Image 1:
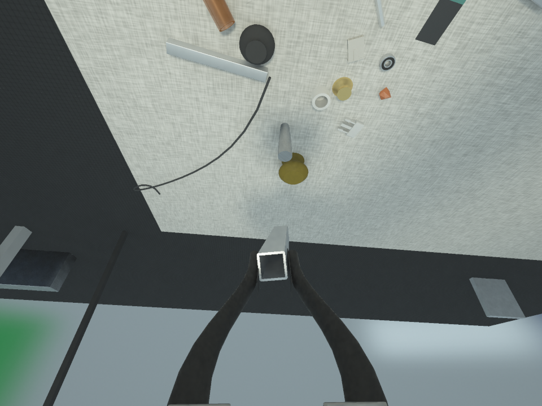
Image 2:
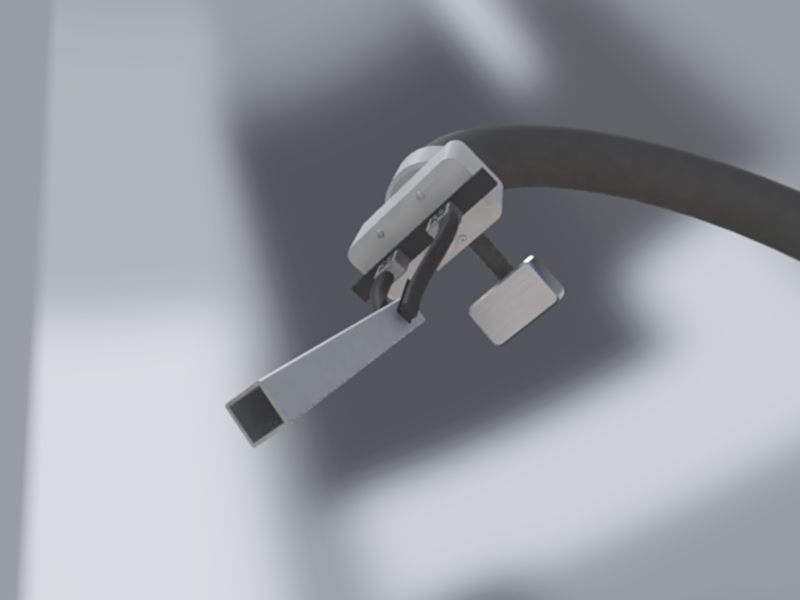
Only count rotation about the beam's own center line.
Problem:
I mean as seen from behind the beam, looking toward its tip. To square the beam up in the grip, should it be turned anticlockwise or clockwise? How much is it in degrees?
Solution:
Clockwise, 5°

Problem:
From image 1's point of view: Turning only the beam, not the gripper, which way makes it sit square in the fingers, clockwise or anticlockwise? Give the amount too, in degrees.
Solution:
Clockwise, 5°
